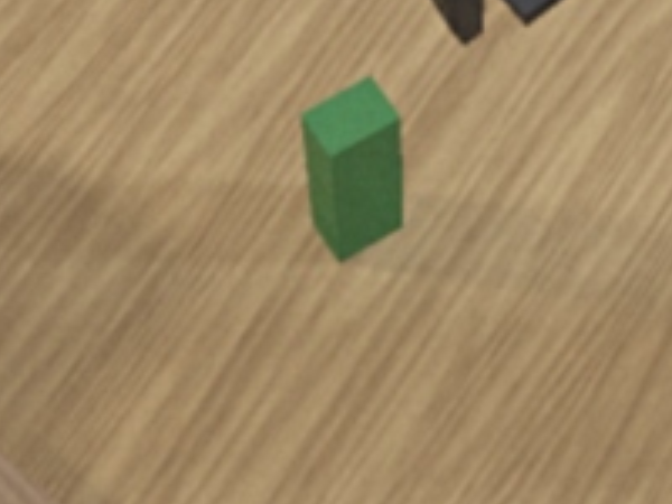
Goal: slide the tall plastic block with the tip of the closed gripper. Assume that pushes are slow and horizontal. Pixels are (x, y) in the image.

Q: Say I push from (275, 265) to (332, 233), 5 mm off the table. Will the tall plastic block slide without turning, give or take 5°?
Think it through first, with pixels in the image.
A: In the image, it goes mostly right.
The center of mass is at (354, 173). Projected to the push's height, it's at (357, 219).
The push's line passes through the center of mass.
Pushing right, through the center of mass, slides it with almost no turn.
Answer: Yes
